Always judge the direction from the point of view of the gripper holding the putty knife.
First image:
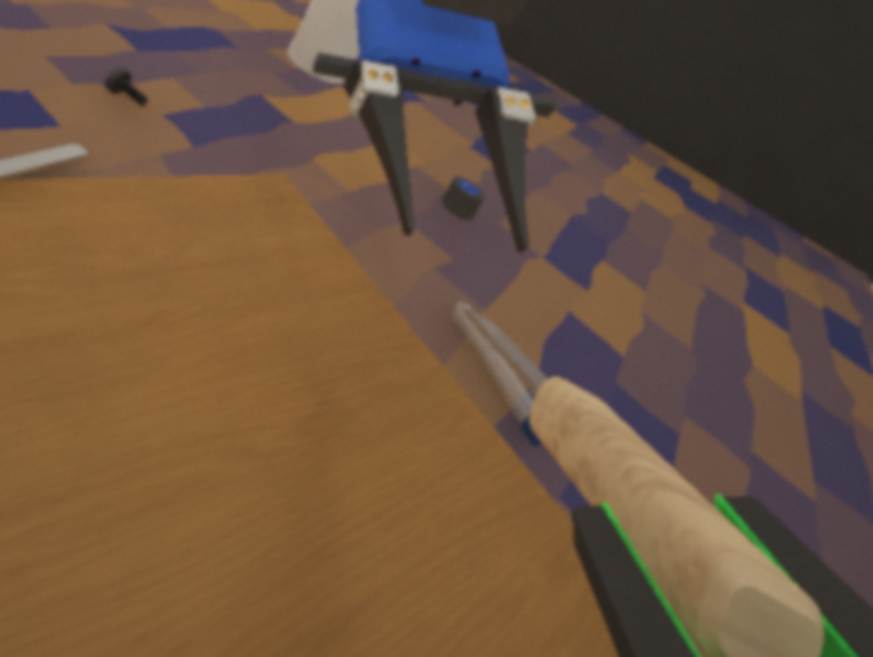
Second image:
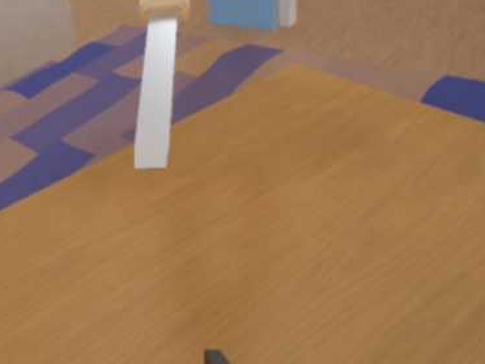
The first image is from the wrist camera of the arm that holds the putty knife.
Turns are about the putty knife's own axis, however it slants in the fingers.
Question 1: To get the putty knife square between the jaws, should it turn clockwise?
No

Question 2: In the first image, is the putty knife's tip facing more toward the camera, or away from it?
Away

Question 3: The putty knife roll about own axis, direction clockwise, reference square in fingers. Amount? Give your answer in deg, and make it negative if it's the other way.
31
